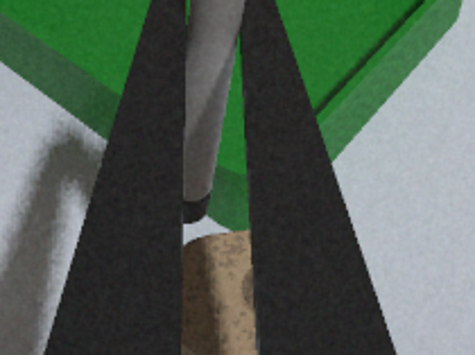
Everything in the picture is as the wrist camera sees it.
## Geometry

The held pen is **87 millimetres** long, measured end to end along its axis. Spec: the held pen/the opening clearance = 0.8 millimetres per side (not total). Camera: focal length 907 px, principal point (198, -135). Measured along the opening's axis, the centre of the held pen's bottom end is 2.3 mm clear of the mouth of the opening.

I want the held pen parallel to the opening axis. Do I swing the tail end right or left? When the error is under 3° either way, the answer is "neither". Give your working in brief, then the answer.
Bottom at (185, 207)
50 mm back along its center line: (211, 37)
If it were straight, that would be at (183, 36)
The difference has a component of 28.1 px right
At about 5.52 px/mm, that's 28.1 / 5.52 = 5.1 mm
Its tail end leans asin(5.1 / 50) = 6° that way, so its bottom points left
Answer: left
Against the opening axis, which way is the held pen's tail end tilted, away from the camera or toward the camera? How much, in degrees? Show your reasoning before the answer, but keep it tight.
If it were straight, the held pen would be seen about 35° from end-on
It's seen about 36° from end-on
Its tail end leans 36 - 35 = 1° away from the camera, so its bottom points toward the camera
Answer: away, 1°
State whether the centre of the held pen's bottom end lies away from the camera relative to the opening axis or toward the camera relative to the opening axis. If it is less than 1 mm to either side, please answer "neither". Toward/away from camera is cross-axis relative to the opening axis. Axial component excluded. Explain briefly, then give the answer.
Bottom at (185, 207), opening at (269, 285)
Gap along the axis ≈ 2.3 mm
Pushed straight in, it lands at (185, 213)
Its miss has a component of 67.6 px away from the camera
Scale that way ≈ 4.42 px/mm
Offset = 67.6 / 4.42 = 15.3 mm
Answer: away
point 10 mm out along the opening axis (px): (271, 256)
